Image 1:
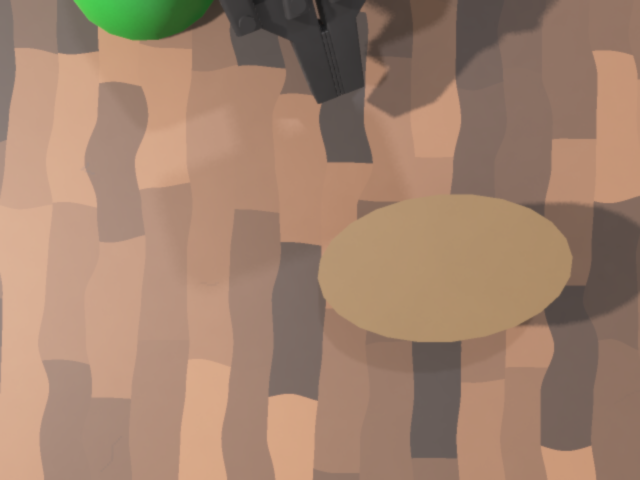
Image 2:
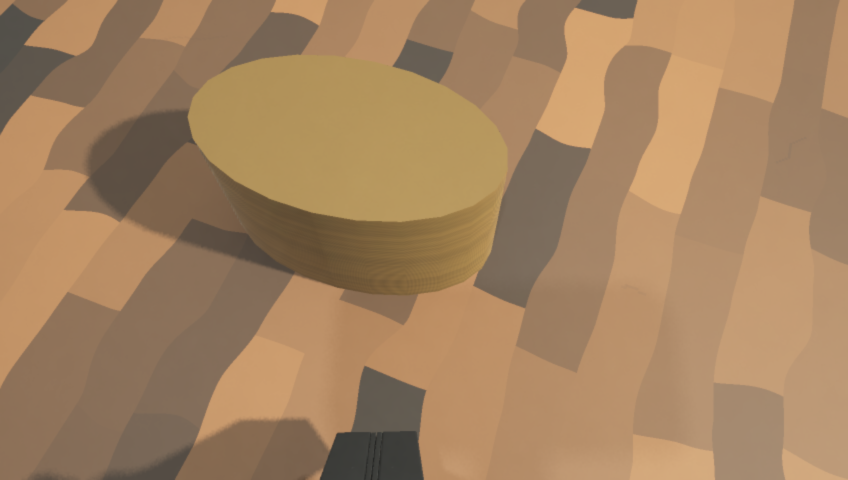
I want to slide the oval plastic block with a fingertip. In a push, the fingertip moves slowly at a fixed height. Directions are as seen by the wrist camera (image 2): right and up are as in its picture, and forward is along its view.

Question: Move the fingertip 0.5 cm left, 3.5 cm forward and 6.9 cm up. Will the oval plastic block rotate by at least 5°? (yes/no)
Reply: yes

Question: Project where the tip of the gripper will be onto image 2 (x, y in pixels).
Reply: [367, 144]

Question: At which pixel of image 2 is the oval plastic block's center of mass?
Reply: [354, 181]

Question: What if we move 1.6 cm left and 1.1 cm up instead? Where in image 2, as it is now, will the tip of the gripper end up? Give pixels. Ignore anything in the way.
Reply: [301, 400]
